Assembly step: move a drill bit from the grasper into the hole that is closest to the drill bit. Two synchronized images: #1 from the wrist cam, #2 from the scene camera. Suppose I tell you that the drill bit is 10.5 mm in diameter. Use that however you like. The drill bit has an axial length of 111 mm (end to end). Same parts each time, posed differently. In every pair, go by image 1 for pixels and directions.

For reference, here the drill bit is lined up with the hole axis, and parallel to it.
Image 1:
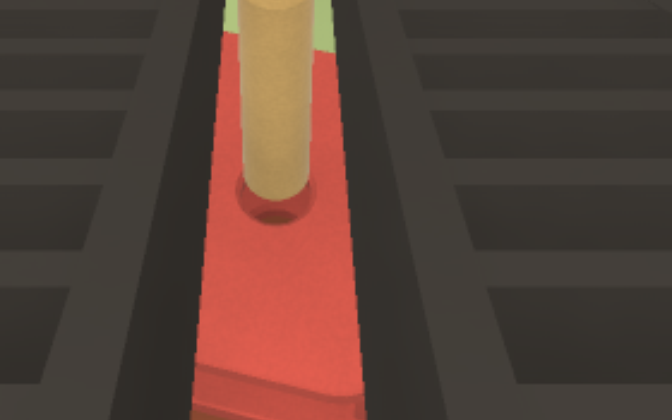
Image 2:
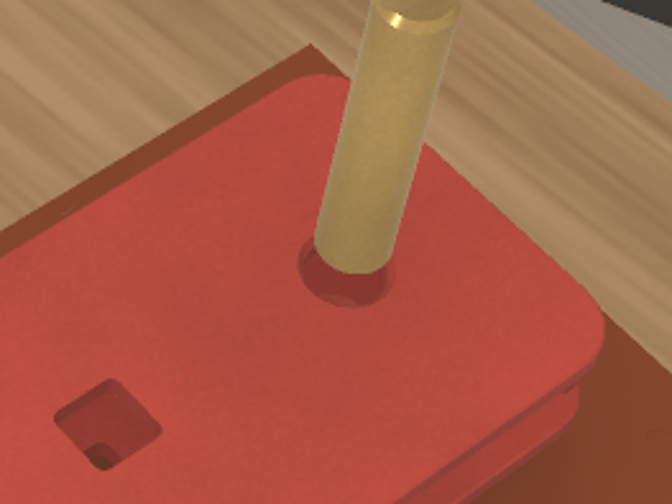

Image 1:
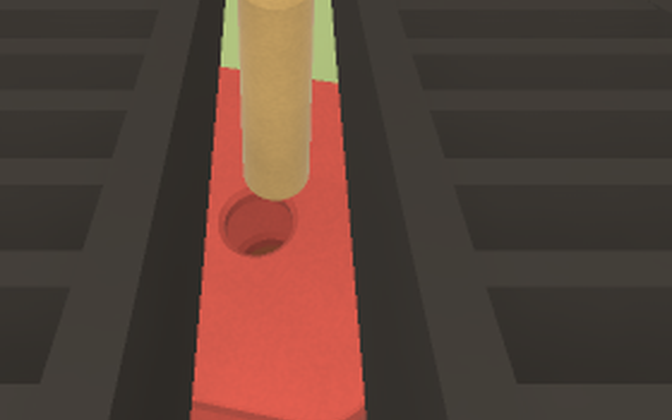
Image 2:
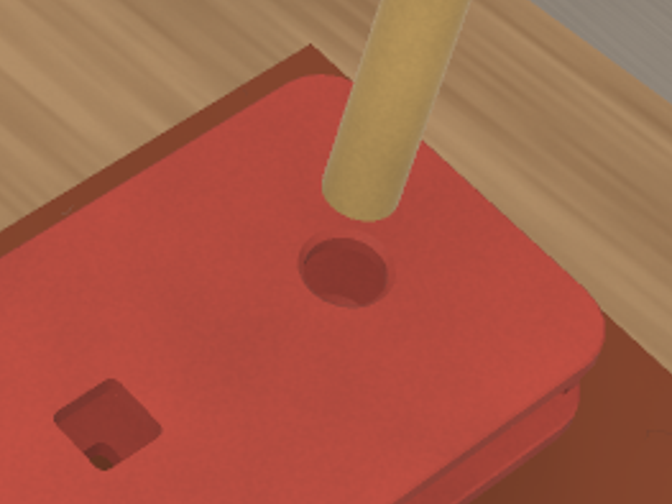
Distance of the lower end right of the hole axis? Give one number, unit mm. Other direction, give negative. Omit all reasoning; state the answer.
4.5
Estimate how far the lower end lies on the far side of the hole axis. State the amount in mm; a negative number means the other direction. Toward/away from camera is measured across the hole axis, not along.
1.7

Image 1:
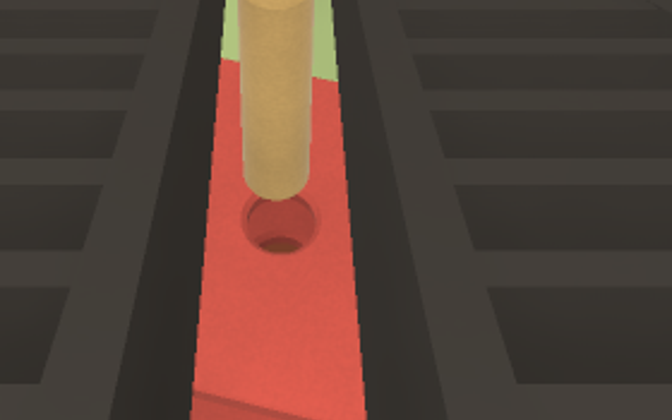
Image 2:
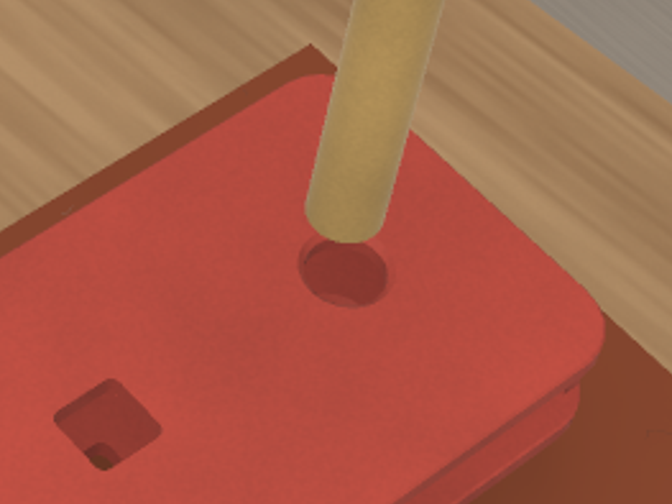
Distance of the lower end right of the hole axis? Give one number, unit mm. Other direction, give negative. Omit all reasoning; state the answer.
-0.8
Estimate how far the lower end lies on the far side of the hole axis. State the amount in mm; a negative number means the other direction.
1.9

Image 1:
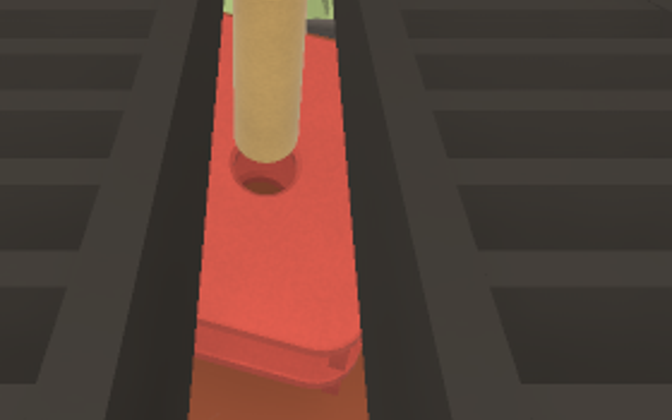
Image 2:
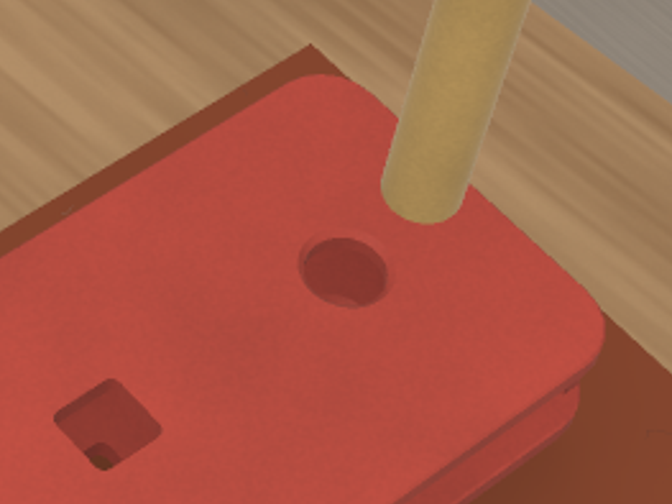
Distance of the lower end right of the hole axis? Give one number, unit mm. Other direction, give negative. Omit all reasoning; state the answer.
-0.5
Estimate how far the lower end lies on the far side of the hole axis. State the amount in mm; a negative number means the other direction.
-7.6

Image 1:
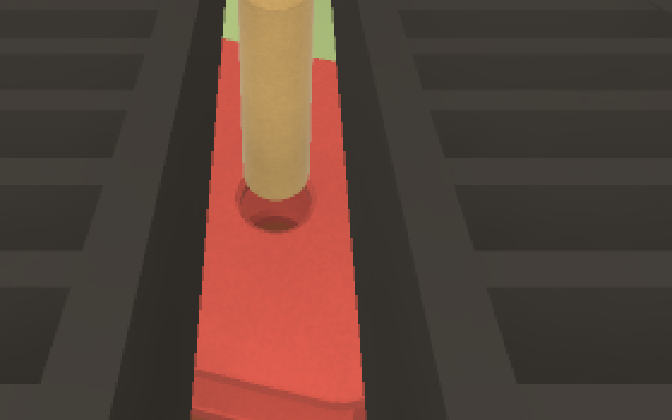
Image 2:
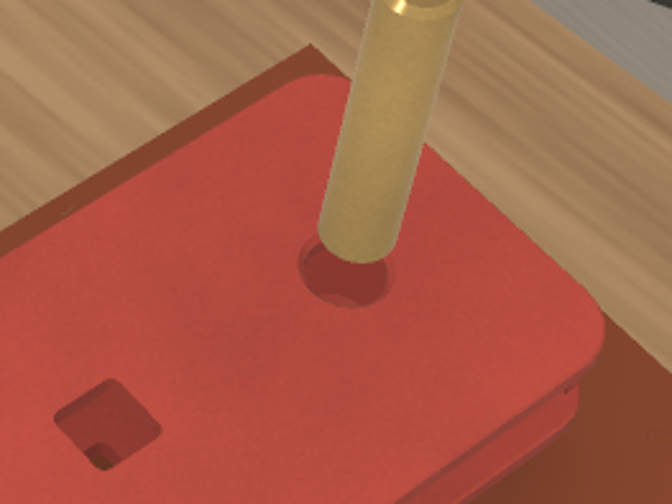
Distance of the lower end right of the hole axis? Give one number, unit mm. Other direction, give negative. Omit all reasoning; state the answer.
0.0
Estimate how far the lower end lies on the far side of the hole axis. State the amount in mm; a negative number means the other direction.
-0.2

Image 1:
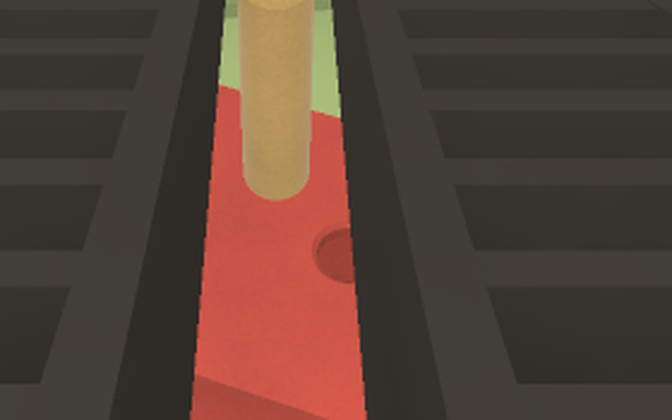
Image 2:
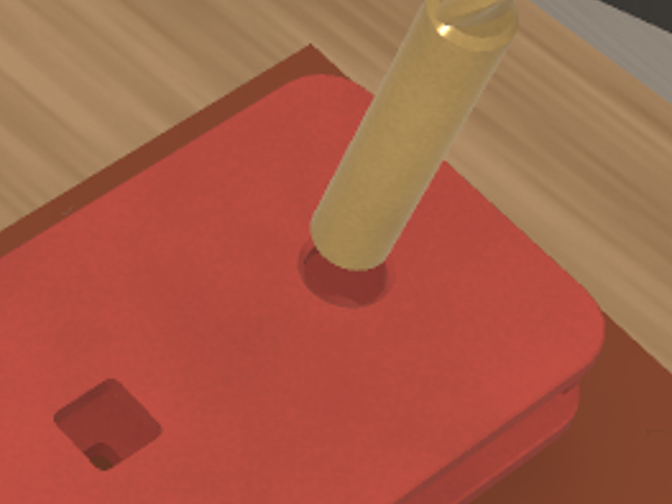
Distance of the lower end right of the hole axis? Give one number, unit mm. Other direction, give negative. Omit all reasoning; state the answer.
-13.0
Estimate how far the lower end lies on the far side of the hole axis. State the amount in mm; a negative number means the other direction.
-4.1
